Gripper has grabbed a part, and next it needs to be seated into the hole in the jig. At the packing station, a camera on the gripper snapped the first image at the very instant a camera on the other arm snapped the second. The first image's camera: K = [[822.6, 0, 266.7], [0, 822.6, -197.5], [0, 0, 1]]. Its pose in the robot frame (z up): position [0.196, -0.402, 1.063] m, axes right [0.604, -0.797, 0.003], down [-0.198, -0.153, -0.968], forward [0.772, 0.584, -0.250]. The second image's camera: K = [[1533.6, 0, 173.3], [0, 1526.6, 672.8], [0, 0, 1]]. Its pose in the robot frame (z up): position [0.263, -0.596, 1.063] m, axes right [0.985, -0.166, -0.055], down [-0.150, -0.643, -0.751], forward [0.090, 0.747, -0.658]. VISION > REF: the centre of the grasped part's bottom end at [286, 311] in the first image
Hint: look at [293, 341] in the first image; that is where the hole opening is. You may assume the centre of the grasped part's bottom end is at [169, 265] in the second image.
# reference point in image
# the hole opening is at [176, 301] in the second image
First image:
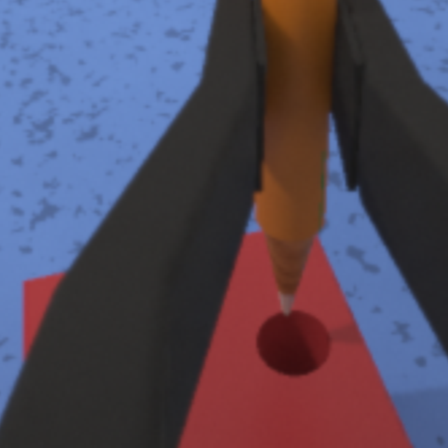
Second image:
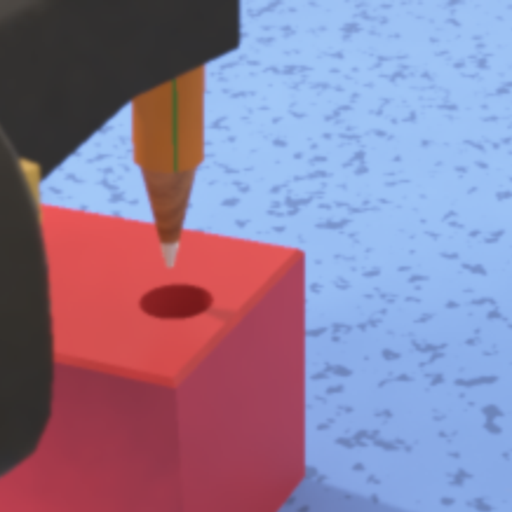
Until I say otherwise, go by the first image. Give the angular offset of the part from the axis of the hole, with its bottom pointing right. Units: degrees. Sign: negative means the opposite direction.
-1

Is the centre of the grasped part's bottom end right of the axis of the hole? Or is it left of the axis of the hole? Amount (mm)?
Left, 1 mm

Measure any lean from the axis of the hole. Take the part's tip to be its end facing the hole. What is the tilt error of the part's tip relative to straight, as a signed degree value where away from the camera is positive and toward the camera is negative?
-2°

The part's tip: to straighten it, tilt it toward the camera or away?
Away, by 2°.
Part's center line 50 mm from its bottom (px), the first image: [295, 73]
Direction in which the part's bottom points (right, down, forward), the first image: [-0.03, 0.98, 0.21]
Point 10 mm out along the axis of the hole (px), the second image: [173, 253]
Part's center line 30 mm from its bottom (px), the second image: [168, 108]
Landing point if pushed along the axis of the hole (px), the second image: [171, 298]
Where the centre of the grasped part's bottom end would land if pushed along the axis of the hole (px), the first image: [286, 340]
